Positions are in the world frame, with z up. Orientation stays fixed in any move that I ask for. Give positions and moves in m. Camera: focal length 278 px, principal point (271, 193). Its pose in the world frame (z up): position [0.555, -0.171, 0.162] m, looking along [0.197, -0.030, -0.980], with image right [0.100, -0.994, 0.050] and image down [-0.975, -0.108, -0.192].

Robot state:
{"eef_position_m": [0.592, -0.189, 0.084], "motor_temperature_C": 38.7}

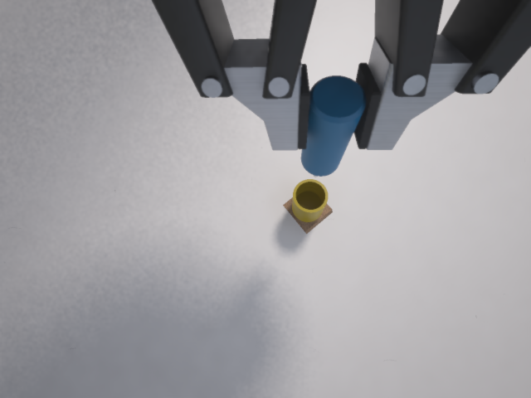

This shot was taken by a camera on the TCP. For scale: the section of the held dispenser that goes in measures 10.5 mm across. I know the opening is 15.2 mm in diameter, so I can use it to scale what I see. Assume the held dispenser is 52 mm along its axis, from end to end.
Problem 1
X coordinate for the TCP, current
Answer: 0.592
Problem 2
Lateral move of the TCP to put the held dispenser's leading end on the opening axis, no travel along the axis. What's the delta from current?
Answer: [-0.001, 0.000, 0.000]
